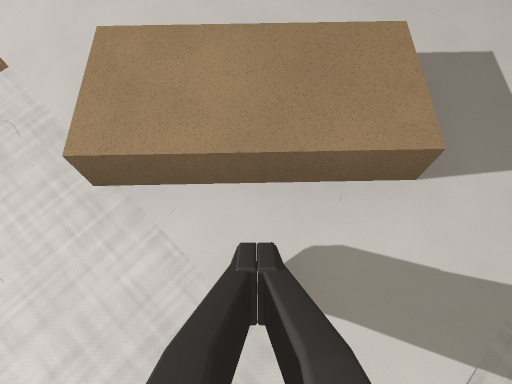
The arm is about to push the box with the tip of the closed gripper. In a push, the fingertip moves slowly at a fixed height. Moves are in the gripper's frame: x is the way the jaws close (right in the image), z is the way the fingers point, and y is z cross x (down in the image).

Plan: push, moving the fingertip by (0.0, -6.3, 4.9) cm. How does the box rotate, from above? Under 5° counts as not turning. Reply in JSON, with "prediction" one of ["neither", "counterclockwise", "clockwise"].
{"prediction": "neither"}

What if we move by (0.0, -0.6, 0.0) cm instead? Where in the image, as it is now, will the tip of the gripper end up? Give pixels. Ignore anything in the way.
(256, 256)

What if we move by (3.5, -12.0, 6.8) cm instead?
(312, 35)
